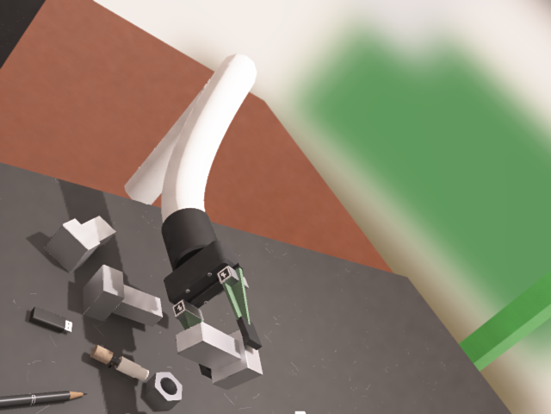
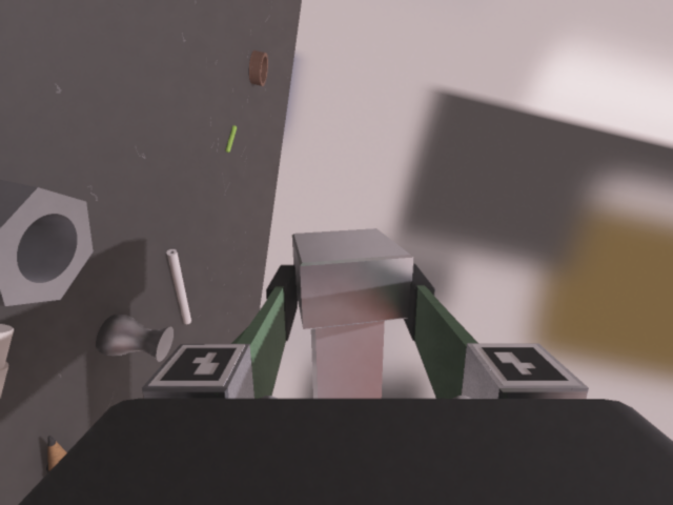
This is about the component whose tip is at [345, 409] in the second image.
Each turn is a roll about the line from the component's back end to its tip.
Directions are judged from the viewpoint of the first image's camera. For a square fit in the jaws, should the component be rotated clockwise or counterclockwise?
counterclockwise

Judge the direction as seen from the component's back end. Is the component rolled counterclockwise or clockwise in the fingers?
counterclockwise

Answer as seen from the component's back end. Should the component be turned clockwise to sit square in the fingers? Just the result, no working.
yes

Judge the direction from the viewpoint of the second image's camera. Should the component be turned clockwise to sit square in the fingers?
yes
